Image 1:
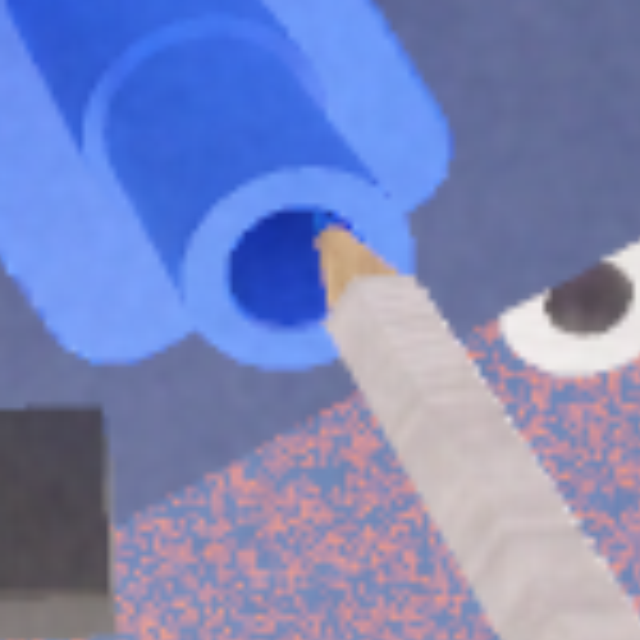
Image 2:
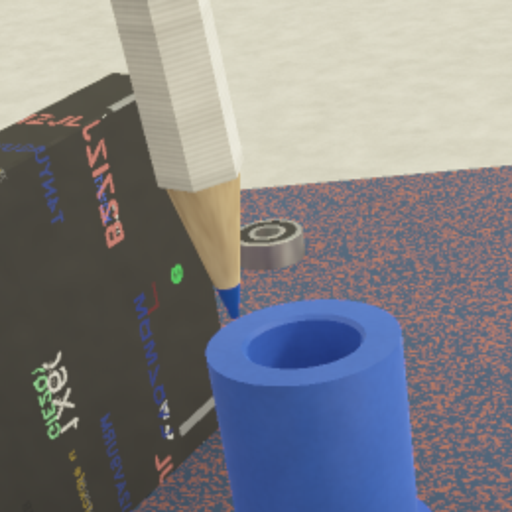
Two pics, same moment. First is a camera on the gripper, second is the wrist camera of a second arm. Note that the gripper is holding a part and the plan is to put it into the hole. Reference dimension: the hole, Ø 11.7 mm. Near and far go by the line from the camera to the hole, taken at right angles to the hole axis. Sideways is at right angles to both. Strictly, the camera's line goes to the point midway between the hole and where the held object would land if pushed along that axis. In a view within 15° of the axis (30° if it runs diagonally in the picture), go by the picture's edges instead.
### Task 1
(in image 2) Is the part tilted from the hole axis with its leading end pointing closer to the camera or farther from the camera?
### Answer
farther
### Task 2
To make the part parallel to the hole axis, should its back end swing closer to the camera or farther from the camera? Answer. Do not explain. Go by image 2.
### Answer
farther
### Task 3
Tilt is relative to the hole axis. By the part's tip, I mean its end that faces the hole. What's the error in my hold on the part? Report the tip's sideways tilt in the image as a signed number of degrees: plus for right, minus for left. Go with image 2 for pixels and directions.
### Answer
3°
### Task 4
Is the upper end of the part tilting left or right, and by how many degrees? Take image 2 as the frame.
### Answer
Left, 3 degrees
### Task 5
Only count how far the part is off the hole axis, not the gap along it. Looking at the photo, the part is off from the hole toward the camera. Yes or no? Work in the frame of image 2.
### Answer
No
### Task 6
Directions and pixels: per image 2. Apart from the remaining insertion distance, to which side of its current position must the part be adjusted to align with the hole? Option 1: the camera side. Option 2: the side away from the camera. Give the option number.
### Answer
1
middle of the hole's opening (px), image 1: (297, 269)
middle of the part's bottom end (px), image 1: (318, 216)
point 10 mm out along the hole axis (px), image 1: (344, 341)
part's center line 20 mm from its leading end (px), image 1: (405, 358)
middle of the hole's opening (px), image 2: (303, 340)
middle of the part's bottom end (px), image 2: (235, 317)
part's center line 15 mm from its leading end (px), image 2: (201, 173)
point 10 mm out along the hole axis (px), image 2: (290, 245)
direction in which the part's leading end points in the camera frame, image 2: [0.14, 0.77, 0.63]
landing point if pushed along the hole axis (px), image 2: (239, 340)
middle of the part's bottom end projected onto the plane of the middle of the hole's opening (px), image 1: (307, 200)
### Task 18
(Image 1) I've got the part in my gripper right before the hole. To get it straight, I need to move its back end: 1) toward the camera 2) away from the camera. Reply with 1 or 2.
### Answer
2
